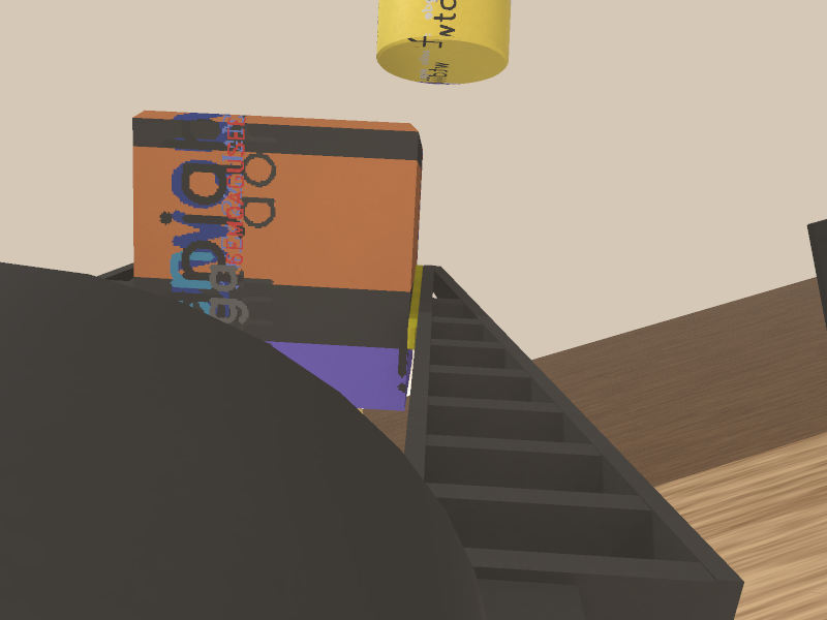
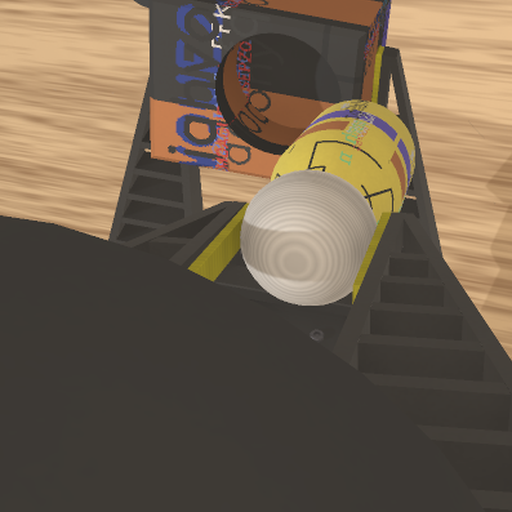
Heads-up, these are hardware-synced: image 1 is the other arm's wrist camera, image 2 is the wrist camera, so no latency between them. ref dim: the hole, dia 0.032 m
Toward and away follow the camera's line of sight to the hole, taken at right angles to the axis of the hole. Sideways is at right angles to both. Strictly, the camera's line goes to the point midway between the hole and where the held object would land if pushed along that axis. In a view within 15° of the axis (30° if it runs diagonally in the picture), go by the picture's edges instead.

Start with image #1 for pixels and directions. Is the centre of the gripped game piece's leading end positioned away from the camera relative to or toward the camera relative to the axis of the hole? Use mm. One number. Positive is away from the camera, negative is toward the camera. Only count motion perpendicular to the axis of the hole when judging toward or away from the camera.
-7.5
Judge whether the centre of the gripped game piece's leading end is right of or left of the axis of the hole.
right
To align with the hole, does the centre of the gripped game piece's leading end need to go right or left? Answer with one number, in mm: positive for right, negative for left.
-23.1
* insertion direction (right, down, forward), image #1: [-0.05, 0.99, 0.15]
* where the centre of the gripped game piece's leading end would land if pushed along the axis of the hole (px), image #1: (438, 133)
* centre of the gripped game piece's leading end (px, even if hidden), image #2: (359, 155)
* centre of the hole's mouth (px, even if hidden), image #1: (329, 131)
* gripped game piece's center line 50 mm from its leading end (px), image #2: (319, 222)
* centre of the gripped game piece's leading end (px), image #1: (442, 64)
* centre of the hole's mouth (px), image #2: (278, 96)
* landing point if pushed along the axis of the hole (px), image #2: (368, 134)
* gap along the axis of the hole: 14.0 mm
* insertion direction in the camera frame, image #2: [0.06, -0.50, 0.86]
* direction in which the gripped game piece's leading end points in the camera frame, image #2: [0.05, -0.37, 0.93]
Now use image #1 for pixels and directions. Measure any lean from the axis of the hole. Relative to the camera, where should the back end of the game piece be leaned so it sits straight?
Toward the camera
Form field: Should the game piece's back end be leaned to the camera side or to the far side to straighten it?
The back end should be leaned 9° to the camera side.
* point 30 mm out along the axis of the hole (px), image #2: (246, 141)
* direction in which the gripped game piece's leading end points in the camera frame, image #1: [-0.04, 1.00, 0.00]
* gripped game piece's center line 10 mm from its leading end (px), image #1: (444, 15)
